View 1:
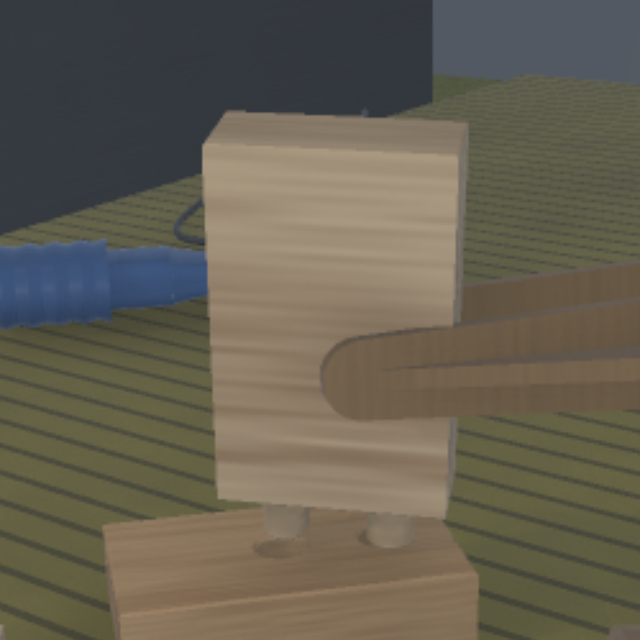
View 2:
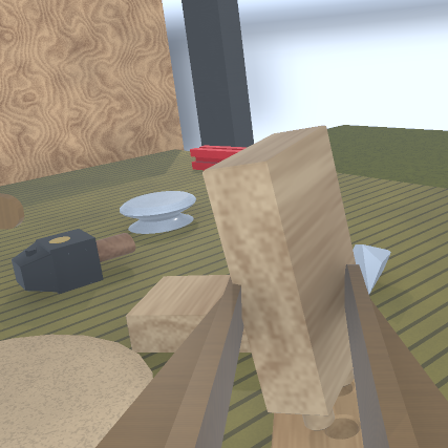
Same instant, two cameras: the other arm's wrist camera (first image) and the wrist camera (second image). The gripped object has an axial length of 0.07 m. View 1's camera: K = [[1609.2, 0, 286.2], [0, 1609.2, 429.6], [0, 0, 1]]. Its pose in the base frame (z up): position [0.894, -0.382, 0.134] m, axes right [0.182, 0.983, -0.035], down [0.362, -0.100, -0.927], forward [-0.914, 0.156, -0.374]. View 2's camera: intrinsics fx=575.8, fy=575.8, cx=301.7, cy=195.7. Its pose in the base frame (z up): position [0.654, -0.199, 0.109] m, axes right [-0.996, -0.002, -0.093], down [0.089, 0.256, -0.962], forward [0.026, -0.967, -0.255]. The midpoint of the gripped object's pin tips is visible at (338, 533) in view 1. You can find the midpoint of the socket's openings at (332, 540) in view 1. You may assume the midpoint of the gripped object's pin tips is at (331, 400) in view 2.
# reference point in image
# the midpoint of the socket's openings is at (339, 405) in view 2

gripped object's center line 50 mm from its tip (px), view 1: (337, 258)
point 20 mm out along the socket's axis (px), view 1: (329, 431)
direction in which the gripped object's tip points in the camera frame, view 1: [0.02, 0.87, 0.49]
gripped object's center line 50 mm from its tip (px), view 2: (288, 224)
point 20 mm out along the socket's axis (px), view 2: (333, 338)
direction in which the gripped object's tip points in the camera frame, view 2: [0.22, 0.94, 0.24]
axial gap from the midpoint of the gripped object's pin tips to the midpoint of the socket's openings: 2 mm
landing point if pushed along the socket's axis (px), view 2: (331, 407)
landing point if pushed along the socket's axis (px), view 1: (338, 545)
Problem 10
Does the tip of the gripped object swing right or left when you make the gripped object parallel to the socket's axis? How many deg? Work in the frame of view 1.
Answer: right, 1 degree
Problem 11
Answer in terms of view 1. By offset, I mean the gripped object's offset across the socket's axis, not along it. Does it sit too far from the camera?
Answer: No.
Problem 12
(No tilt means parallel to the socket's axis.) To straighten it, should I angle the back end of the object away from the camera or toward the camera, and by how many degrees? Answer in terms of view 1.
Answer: Away from the camera, 7 degrees
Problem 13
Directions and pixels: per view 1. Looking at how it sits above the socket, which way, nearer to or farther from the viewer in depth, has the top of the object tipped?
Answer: Toward the viewer
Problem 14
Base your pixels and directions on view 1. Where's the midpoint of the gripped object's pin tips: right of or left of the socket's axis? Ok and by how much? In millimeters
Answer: right, 1 mm
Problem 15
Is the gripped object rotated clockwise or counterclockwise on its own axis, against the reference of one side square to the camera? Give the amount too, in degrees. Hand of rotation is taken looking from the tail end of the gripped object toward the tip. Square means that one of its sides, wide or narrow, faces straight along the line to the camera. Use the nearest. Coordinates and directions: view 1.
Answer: clockwise, 9 degrees
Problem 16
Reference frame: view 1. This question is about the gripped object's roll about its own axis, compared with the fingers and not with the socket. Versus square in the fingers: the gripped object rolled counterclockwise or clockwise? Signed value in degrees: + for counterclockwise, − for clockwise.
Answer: -21
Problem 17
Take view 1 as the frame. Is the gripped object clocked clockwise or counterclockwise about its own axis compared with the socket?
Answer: clockwise
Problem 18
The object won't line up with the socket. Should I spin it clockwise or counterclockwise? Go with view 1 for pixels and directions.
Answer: Spin it 21° counterclockwise.
